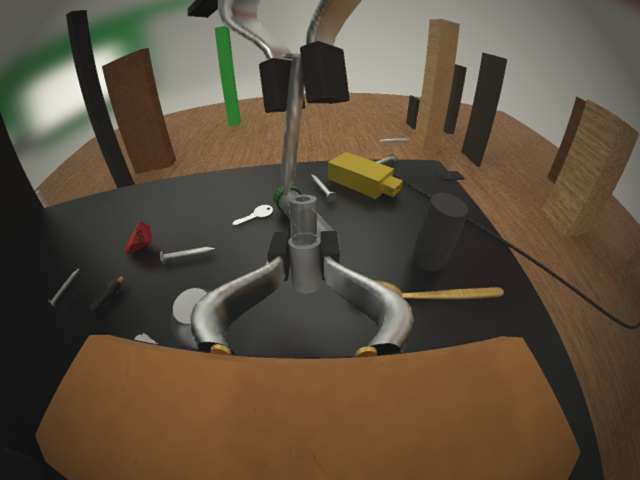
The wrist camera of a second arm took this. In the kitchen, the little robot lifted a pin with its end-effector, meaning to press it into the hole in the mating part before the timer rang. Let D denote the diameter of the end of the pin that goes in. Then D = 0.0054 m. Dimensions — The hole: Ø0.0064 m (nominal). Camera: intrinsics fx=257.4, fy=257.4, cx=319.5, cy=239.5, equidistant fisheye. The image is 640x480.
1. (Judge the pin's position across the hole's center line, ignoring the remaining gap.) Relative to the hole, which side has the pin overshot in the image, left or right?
Left
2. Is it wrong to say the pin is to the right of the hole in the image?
Yes
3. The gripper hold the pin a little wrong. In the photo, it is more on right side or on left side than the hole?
Left side
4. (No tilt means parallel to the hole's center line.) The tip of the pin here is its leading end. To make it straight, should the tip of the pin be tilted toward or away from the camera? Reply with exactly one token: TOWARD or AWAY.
TOWARD
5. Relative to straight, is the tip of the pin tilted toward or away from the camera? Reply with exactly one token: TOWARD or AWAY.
AWAY
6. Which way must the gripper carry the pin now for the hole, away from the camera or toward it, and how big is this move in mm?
Away from the camera, 5.7 mm.
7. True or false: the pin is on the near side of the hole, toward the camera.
True
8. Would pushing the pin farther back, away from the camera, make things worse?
No
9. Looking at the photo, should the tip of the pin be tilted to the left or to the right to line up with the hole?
To the right.
